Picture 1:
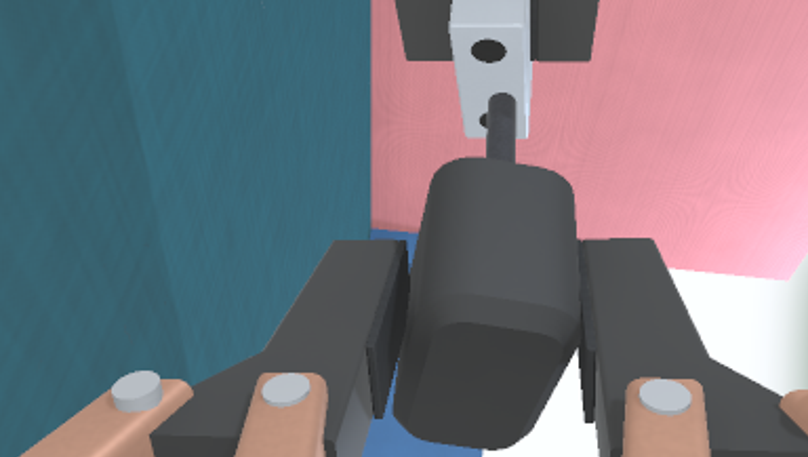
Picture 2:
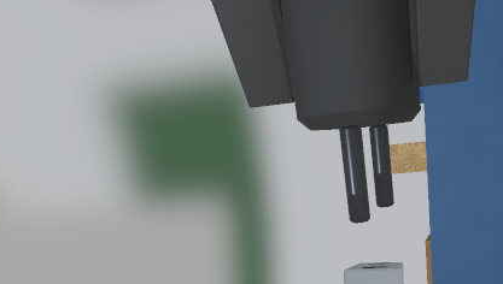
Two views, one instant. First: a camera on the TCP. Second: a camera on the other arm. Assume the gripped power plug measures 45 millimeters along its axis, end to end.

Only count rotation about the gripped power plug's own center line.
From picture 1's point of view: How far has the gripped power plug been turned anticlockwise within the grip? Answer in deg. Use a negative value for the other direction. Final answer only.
-15
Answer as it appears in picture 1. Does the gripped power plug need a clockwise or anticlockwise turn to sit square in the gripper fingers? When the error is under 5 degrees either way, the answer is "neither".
Anticlockwise
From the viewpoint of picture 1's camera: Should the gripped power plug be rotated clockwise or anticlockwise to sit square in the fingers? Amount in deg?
15 degrees anticlockwise
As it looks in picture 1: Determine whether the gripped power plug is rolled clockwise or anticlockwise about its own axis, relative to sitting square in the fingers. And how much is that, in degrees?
15 degrees clockwise
